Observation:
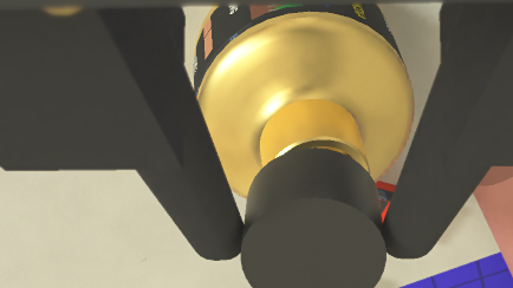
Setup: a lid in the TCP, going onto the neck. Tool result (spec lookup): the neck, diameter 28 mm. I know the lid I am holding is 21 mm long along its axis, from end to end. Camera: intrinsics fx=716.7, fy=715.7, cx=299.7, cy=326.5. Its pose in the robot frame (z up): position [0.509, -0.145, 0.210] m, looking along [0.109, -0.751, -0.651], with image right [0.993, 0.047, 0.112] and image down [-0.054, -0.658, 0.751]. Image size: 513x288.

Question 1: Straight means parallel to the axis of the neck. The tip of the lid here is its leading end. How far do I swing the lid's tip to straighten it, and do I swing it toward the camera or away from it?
7°, toward the camera
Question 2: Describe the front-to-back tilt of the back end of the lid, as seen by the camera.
Leaning toward the camera
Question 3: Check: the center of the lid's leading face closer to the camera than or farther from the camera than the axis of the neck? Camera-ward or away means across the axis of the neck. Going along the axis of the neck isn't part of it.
closer
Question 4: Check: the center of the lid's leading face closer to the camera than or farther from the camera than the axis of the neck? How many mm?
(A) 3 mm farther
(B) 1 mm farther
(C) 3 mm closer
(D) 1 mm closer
C
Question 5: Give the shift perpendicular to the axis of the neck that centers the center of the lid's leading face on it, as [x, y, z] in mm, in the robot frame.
[3.1, -2.7, 0.0]
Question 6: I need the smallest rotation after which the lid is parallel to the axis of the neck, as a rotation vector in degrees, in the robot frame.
[6, 7, 0]
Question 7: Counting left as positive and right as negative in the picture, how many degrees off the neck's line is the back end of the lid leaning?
6°
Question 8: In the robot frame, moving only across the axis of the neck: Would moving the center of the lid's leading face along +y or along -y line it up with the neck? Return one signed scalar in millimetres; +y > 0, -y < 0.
-3
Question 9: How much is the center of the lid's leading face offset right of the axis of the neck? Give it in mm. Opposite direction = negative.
-2
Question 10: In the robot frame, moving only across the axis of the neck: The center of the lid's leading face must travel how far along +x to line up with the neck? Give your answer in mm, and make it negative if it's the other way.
+3
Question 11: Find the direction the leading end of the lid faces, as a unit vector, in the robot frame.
[0.13, -0.10, -0.99]
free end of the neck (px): x=318, y=183
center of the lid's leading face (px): x=313, y=207
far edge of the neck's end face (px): x=325, y=221
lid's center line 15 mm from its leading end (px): x=313, y=243
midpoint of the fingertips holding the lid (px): x=313, y=237
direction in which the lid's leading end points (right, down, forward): [0.01, -0.68, 0.73]
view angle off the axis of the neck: 38°
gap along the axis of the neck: 13 mm
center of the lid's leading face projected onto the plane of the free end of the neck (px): x=306, y=175
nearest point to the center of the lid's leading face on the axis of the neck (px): x=324, y=214
